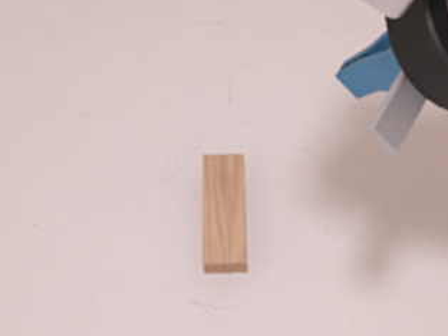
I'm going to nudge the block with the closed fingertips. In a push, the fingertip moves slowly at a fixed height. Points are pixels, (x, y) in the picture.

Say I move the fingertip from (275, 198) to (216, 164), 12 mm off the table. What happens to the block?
It slides, and turns counterclockwise by about 30° (seen from above).
